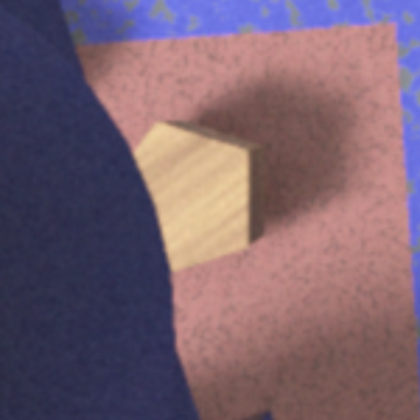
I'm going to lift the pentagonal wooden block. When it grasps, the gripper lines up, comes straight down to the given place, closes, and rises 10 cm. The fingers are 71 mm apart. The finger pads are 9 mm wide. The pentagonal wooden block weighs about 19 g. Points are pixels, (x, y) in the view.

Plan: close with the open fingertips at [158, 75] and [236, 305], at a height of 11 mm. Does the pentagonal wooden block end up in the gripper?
Yes
